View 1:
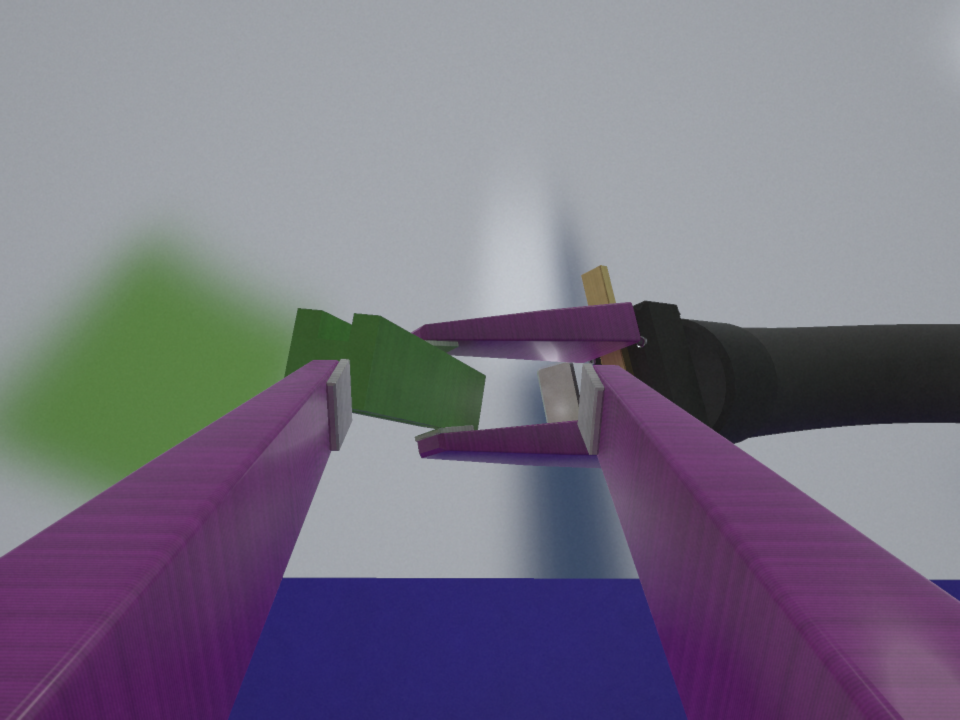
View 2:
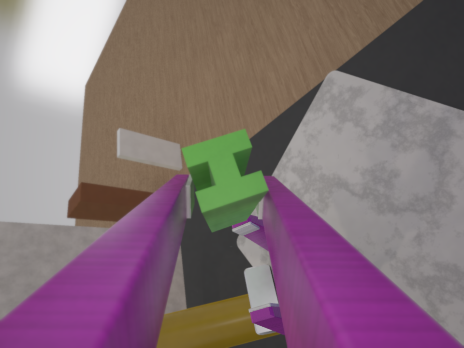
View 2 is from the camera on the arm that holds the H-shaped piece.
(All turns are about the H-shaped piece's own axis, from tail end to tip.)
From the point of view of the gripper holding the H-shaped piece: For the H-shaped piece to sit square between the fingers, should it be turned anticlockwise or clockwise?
Clockwise
